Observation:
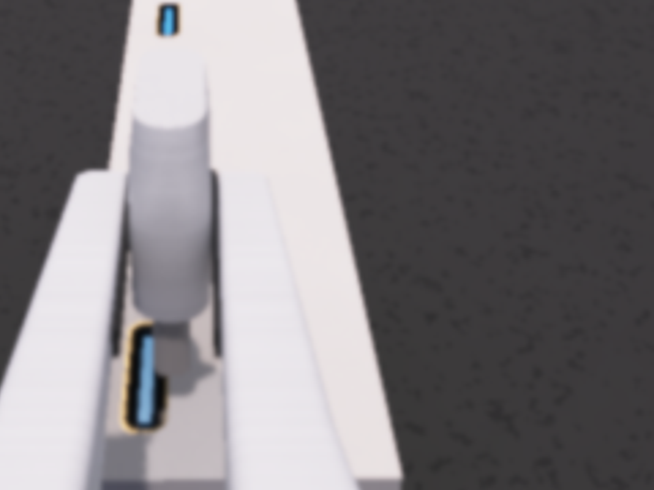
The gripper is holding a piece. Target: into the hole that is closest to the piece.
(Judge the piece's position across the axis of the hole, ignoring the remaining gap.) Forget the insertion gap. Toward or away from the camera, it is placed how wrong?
Too far away from the camera

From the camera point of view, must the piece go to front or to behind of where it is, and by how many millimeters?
To front, 2.0 mm

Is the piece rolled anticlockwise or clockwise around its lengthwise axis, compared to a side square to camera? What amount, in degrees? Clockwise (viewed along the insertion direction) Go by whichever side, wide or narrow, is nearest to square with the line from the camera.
clockwise, 2 degrees
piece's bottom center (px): (173, 323)
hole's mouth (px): (146, 373)
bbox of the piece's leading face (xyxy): [153, 276, 191, 377]
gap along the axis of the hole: 6.9 mm
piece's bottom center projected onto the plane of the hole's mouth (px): (174, 361)
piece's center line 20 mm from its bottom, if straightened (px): (169, 205)
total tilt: 1 degree
